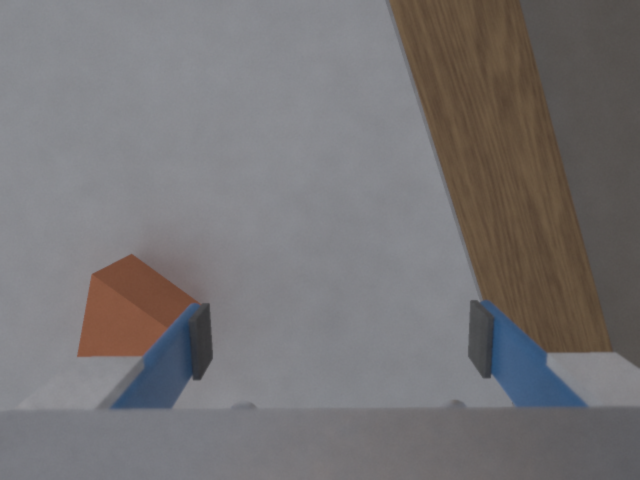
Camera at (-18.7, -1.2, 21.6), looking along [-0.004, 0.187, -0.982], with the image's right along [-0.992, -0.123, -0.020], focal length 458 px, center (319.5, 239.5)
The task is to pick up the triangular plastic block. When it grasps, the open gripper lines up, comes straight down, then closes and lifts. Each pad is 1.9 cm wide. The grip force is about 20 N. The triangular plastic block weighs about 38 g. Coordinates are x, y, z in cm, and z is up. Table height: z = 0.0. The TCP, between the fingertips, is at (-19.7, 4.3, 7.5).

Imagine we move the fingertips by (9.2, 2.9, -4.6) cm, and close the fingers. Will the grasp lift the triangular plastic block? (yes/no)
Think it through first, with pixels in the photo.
Open fingertips: (25, 325) and (214, 323)
Their height above the table: 2.9 cm
Way in: clear.
The fingers overlap it by 0.9 cm from their tips.
Width at the pads: 4.3 cm
Once gripped, the pads press on it about 10° from head-on.
Weight: about 38 g
Center of mass: (132, 319), 0.6 cm horizontally from the middle of where it's gripped
The pads can hold that.
Answer: yes

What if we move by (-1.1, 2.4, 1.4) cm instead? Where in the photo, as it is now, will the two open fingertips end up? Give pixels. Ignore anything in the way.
(229, 427) and (503, 426)

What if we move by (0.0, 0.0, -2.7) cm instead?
(229, 304) and (447, 301)

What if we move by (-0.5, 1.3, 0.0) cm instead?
(225, 369) and (477, 367)

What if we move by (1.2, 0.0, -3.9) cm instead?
(207, 290) and (410, 288)
